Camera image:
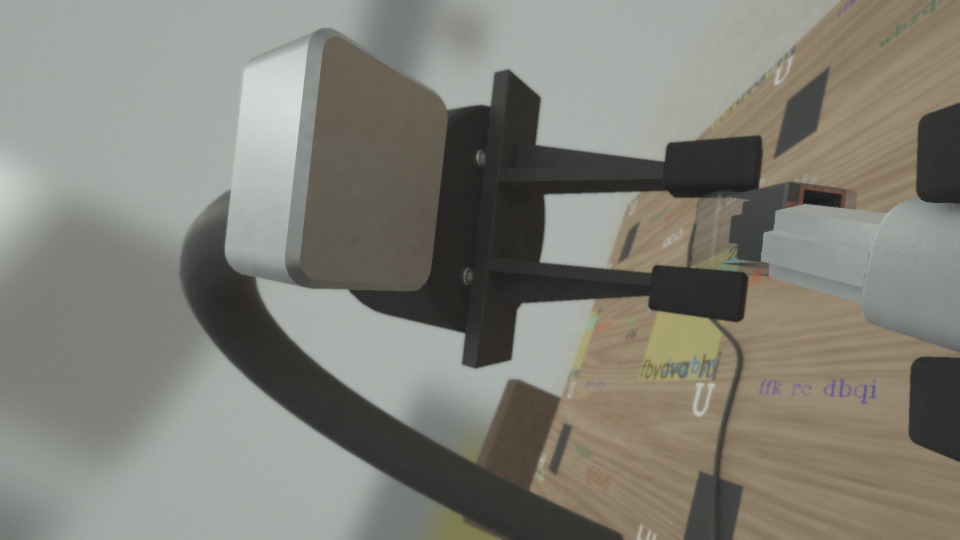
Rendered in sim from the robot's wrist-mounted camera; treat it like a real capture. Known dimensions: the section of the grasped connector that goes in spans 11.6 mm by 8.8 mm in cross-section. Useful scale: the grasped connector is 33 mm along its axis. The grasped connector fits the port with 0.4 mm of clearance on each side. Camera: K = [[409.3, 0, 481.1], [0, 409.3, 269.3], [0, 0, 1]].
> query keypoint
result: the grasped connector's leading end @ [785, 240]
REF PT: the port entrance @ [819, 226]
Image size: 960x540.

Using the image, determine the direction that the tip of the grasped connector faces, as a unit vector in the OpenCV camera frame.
[-0.33, -0.26, 0.91]

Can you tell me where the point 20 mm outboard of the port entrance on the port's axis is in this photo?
[958, 212]

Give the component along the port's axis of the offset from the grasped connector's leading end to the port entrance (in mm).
2.4

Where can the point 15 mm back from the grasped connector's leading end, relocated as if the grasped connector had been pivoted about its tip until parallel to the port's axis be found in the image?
[877, 234]

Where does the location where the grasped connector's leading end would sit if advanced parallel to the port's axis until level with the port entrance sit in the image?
[774, 241]

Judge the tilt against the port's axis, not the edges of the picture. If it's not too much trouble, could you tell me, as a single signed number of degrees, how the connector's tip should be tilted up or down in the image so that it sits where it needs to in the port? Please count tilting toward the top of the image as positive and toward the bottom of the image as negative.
-16°

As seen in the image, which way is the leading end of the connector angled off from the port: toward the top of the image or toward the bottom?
top

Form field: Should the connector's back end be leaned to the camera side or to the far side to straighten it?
The back end should be leaned 14° to the camera side.

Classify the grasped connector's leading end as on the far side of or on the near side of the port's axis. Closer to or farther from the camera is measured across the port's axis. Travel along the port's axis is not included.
Near side

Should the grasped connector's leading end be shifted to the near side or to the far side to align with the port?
Far side

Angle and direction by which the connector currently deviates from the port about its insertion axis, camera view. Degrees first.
17° counterclockwise

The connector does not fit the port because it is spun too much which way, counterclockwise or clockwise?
counterclockwise
